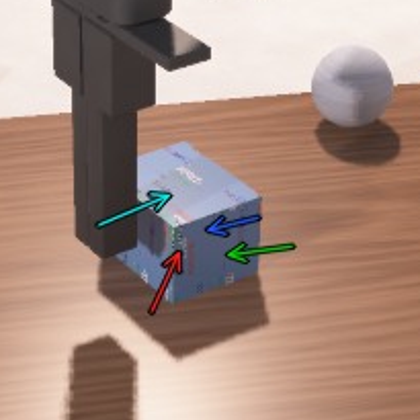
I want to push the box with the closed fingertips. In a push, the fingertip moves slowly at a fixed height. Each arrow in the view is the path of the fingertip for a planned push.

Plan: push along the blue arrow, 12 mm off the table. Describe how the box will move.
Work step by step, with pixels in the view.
The push goes from (258, 217) to (208, 229).
In the view, it goes mostly left.
The center of mass is at (179, 220). Projected to the push's height, it's at (178, 236).
The push's line passes through the center of mass.
Pushing left, through the center of mass, slides it with almost no turn.
Answer: It slides along with almost no turn.
